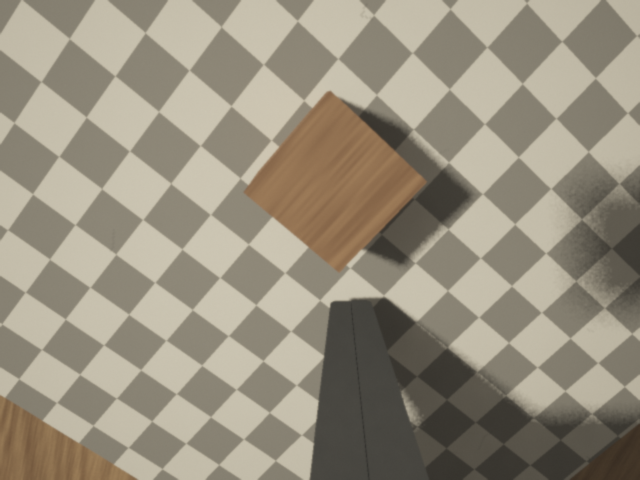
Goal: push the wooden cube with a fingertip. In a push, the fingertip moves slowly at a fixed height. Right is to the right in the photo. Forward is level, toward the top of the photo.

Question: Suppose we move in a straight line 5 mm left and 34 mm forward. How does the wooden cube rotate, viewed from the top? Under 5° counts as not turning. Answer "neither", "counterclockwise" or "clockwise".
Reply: clockwise

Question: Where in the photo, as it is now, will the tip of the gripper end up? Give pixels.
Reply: (333, 190)
